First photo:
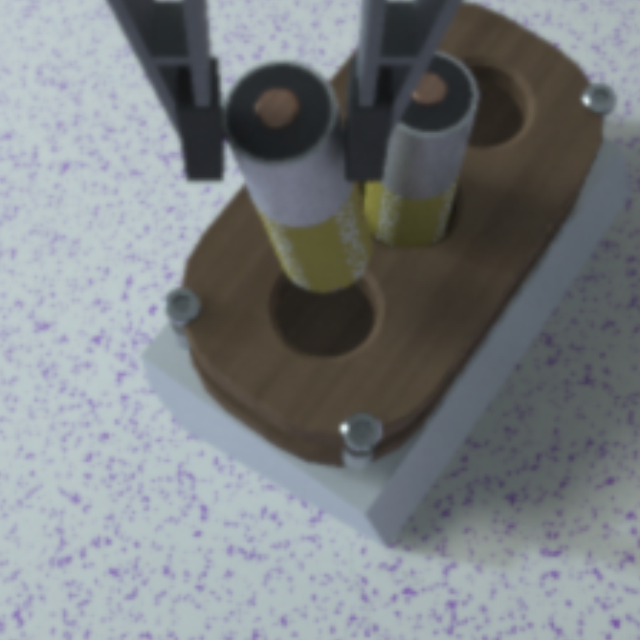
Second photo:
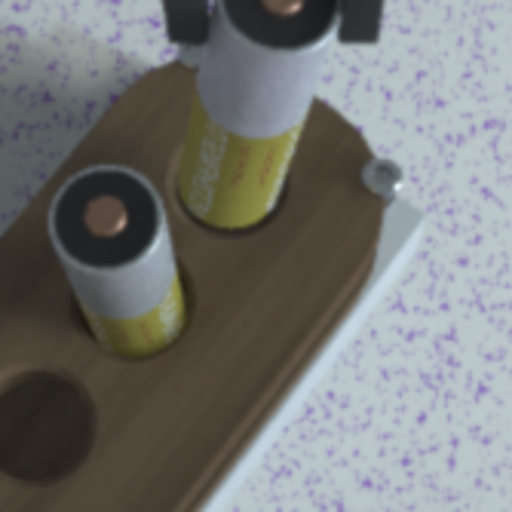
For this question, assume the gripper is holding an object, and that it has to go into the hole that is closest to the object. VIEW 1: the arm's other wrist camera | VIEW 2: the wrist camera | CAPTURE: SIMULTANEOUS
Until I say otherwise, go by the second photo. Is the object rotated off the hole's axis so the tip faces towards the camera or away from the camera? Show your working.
If it were straight, the object would be seen about 21° from end-on
It's seen about 25° from end-on
Its tail end leans 25 - 21 = 4° away from the camera, so its tip points towards the camera
Answer: Towards

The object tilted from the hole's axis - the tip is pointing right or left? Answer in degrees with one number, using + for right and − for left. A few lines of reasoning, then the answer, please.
Tip at (228, 181)
30 mm back along its center line: (256, 82)
If it were straight, that would be at (221, 95)
The difference has a component of 35.9 px right
At about 8.17 px/mm, that's 35.9 / 8.17 = 4.4 mm
Its tail end leans asin(4.4 / 30) = 8° that way, so its tip points left
Answer: -8

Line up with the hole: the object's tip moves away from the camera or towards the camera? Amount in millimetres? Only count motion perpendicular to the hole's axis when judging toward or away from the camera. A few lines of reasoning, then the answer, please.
The second photo: tip at (228, 181), hole at (228, 180)
The first photo: tip at (325, 248), hole at (326, 307)
Let g be the gap along the axis, d the offset away from the second photo's camera, and s the offset to the right in the second photo
s ≈ 0.0 mm
In the second photo it looks -0.2 mm out along the axis: 0.35 g + 0.94 d = -0.2
In the first photo it looks 8.9 mm out along the axis: 0.35 g - 0.92 d - 0.16 s = 8.9
Solving: g = 12.6 mm, d = -4.9 mm
Answer: 4.9 mm away

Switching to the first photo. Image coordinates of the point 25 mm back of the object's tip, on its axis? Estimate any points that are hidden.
(305, 188)

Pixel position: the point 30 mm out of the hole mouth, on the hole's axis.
(332, 231)

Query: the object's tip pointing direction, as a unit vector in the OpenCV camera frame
[0.14, 0.38, 0.91]

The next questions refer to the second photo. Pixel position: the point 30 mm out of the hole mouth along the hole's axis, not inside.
(221, 100)

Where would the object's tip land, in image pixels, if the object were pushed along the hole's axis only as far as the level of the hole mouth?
(230, 211)

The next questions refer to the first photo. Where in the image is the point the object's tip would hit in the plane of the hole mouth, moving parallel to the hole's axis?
(323, 278)

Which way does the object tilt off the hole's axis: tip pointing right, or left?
Right

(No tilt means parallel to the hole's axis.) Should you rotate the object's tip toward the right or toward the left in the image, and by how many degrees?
Toward the left, 8°
